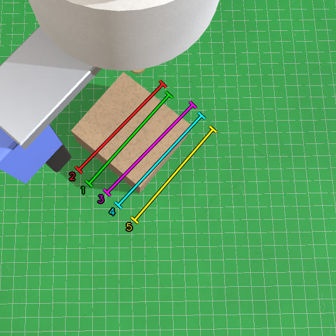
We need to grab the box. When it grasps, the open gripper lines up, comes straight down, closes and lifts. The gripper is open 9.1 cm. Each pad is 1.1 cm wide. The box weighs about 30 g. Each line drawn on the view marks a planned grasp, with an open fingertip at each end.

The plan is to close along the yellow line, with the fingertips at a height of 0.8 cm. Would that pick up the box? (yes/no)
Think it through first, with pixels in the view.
Open fingertips: [134, 220] and [213, 129]
Way in: clear.
Between the pads: nothing. They close 0.5 cm to the side of it.
Answer: no
